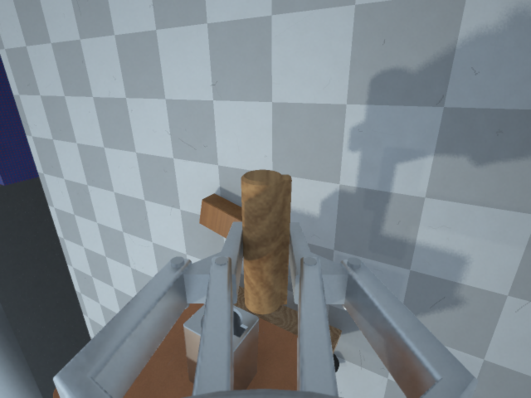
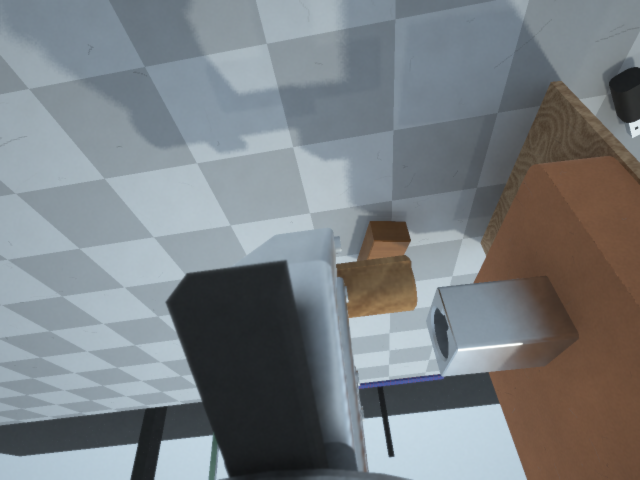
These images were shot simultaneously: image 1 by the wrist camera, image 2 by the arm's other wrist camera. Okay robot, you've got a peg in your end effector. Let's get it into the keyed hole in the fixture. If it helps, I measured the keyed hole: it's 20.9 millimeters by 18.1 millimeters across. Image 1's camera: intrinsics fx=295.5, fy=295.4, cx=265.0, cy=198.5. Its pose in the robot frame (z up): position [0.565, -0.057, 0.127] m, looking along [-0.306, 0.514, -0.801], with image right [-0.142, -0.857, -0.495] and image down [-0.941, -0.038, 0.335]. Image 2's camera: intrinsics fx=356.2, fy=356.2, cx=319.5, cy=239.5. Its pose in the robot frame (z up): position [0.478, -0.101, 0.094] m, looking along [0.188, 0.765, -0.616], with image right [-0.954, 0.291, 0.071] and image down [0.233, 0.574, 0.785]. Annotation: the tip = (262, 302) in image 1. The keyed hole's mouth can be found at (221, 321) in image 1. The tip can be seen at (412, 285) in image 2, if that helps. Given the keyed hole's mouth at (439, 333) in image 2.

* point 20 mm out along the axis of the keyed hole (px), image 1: (220, 288)
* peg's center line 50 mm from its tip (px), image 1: (262, 207)
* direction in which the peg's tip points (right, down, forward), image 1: [0.00, 0.92, 0.39]
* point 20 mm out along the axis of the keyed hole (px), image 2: (385, 338)
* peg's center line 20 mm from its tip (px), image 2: (356, 292)
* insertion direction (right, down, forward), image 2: [0.99, -0.11, -0.03]
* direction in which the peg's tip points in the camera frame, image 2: [0.99, -0.13, -0.06]
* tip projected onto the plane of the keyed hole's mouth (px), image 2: (436, 283)
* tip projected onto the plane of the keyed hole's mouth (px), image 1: (262, 316)
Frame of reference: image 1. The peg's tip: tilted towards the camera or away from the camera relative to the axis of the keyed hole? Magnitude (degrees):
towards, 1.3°
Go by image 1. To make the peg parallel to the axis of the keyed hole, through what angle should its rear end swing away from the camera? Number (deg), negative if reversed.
-1.3
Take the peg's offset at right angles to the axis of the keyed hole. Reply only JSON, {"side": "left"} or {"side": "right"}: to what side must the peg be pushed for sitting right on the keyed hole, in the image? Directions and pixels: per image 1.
{"side": "left"}
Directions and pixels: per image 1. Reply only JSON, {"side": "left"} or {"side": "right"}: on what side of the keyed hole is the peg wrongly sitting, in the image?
{"side": "right"}
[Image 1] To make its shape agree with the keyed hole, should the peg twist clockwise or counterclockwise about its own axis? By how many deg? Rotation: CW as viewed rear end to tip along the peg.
clockwise, 29.5°
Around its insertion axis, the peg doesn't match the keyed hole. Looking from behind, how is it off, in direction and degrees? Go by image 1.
Counter-clockwise by 29.5°
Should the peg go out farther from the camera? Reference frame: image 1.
No
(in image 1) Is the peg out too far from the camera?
Yes
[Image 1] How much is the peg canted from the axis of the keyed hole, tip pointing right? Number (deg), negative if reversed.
1.8
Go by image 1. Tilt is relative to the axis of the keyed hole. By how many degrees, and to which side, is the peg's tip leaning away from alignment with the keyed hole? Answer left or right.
1.8 degrees, right
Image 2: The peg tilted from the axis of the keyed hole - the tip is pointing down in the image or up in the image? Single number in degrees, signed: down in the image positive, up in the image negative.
-0.8
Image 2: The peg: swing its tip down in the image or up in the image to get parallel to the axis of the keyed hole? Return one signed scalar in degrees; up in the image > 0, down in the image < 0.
-0.8
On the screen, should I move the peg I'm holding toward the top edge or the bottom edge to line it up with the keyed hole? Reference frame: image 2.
bottom
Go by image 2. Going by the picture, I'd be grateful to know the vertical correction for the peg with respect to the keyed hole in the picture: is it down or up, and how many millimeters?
Down, 17.7 mm
